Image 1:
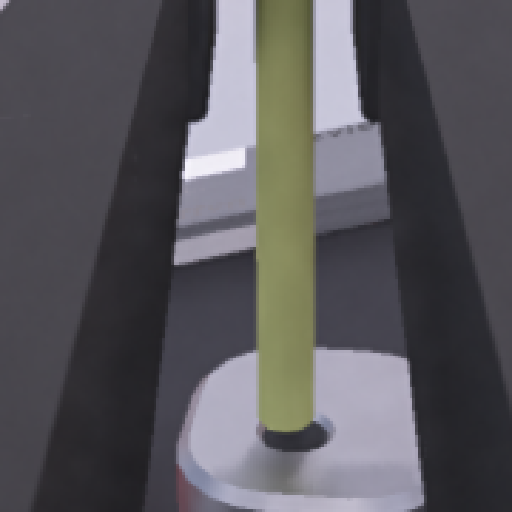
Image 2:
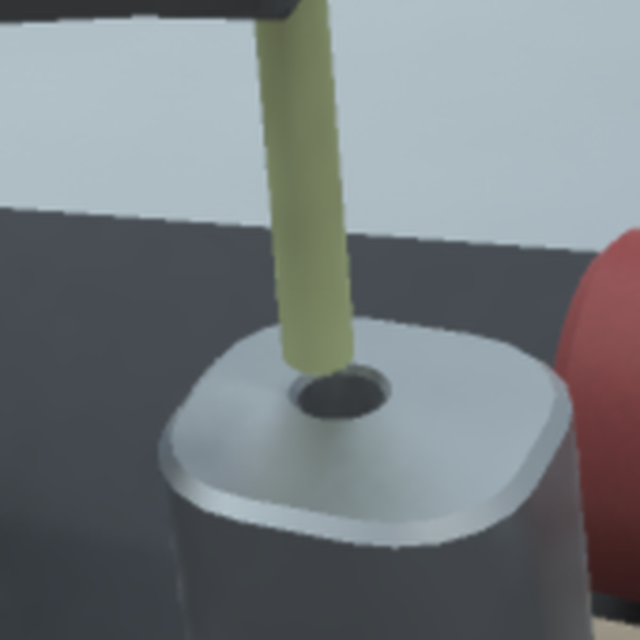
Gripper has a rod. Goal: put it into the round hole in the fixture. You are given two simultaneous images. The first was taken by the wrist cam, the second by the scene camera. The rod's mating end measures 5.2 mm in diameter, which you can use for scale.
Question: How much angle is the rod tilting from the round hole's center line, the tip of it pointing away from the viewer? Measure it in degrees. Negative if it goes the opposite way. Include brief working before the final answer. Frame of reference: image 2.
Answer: Tip at (318, 359)
20 mm back along its center line: (299, 121)
If it were straight, that would be at (288, 121)
The difference has a component of 1.5 px toward the viewer
At about 6.8 px/mm, that's 1.5 / 6.8 = 0.2 mm
Its back end leans asin(0.2 / 20) = 1° that way, so its tip points away from the viewer
Answer: 1
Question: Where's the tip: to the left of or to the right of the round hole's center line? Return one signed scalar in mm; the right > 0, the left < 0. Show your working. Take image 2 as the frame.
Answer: Tip at (318, 359), round hole at (339, 391)
Gap along the axis ≈ 2.0 mm
Pushed straight in, it lands at (321, 382)
Its miss has a component of 16.8 px to the left
Scale that way ≈ 13.93 px/mm
Offset = 16.8 / 13.93 = 1.2 mm
Answer: -1.2
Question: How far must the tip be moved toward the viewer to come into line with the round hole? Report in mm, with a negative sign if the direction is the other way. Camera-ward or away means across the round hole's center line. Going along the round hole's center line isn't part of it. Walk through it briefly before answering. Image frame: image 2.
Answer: Image 2: tip at (318, 359), round hole at (339, 391)
Image 1: tip at (286, 420), round hole at (295, 430)
Let g be the gap along the axis, d the offset away from image 2's camera, and s the offset to the right in image 2
s ≈ -1.2 mm
In image 2 it looks 2.4 mm out along the axis: 0.83 g + 0.55 d = 2.4
In image 1 it looks -0.9 mm across the axis (right is positive): -0.94 d - 0.33 s = -0.9
Solving: g = 2.0 mm, d = 1.4 mm
Answer: 1.4
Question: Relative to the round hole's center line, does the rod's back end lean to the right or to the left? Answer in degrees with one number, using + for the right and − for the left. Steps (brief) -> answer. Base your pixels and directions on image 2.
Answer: Tip at (318, 359)
20 mm back along its center line: (299, 121)
If it were straight, that would be at (288, 121)
The difference has a component of 11.1 px to the right
At about 14.4 px/mm, that's 11.1 / 14.4 = 0.8 mm
Its back end leans asin(0.8 / 20) = 2° that way, so its tip points to the left
Answer: 2
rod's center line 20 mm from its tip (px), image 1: (285, 218)
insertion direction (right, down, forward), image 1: [0.00, 0.96, 0.26]
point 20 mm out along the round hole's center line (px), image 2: (310, 153)
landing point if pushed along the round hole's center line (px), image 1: (286, 439)
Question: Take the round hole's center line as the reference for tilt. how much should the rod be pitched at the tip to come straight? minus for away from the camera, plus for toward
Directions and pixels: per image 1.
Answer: -2°
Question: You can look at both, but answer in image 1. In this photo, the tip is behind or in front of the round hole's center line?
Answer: in front
